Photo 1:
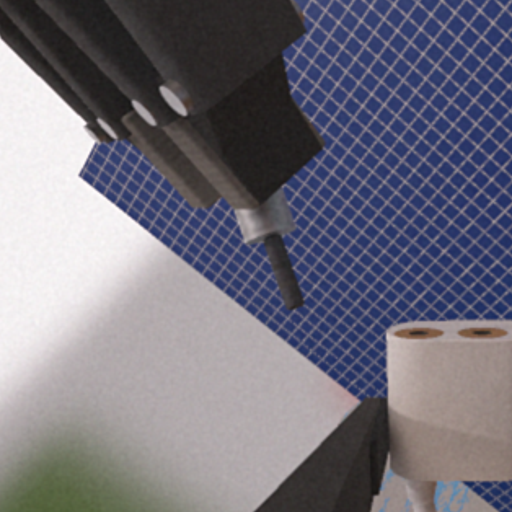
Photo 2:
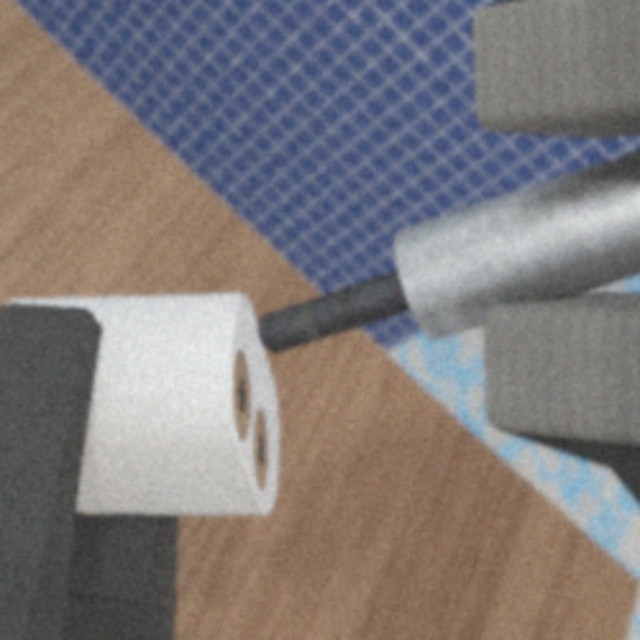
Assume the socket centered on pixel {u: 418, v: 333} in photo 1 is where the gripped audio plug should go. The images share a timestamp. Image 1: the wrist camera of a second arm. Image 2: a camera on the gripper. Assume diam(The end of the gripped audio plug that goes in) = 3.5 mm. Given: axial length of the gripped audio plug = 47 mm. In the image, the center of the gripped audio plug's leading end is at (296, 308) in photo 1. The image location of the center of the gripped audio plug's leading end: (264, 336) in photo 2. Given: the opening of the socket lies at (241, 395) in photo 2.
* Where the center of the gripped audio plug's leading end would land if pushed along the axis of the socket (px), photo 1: (297, 342)
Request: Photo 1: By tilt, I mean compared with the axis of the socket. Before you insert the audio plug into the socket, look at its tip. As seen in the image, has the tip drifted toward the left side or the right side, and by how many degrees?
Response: The right side, 18 degrees
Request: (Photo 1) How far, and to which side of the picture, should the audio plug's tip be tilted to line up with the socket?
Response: 18° to the left
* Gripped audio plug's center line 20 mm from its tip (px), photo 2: (486, 263)
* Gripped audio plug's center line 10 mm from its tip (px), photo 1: (278, 256)
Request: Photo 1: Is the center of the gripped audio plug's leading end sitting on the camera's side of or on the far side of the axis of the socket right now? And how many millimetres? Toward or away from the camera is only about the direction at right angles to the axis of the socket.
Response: 3 mm to the camera's side
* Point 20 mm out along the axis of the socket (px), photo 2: (432, 391)
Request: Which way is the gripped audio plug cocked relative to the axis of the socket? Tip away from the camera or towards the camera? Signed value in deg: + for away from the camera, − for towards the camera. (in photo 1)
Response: -9
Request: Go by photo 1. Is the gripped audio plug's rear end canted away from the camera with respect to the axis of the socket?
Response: Yes
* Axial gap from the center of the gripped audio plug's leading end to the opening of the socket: 6 mm
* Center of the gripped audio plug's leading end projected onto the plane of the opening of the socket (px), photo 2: (190, 337)
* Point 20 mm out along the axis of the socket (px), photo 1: (417, 230)
